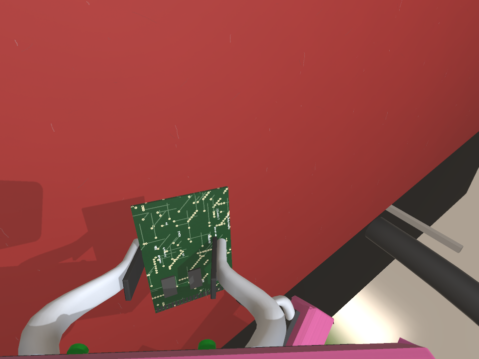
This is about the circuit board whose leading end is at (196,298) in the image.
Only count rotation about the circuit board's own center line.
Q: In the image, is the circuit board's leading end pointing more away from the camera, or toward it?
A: away
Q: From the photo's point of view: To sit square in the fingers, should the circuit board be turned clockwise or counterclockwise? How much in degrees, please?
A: clockwise, 19 degrees
